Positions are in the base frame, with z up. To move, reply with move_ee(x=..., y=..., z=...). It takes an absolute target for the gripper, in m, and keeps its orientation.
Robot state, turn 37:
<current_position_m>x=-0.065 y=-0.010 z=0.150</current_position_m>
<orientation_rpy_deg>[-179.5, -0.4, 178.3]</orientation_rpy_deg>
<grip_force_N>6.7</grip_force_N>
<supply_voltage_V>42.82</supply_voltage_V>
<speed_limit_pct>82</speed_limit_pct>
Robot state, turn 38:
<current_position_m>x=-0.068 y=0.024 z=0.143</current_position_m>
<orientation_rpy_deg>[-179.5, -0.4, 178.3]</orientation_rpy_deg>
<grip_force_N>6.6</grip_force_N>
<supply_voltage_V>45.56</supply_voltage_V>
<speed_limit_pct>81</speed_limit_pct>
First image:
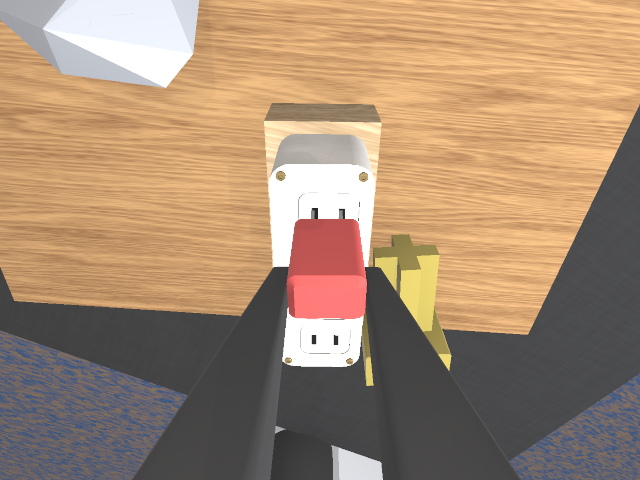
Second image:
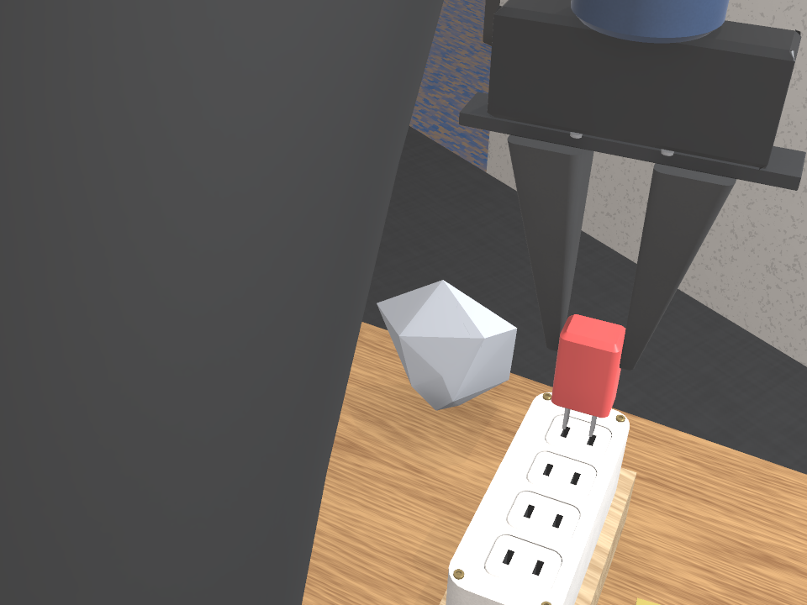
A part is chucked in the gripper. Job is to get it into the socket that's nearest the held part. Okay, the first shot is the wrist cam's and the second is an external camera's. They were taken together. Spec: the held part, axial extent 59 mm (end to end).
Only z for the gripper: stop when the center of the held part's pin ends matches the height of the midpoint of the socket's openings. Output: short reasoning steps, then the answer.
Now at x=-0.068 y=0.024 z=0.143
Move by x=0.000 y=0.000 z=-0.003
x: -0.068 + 0.000 = -0.068
y: 0.024 + 0.000 = 0.024
z: 0.143 - 0.003 = 0.140
Answer: move_ee(x=-0.068, y=0.024, z=0.140)

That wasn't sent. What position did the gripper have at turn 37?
x=-0.065 y=-0.010 z=0.150

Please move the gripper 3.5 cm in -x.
move_ee(x=-0.103, y=0.024, z=0.143)
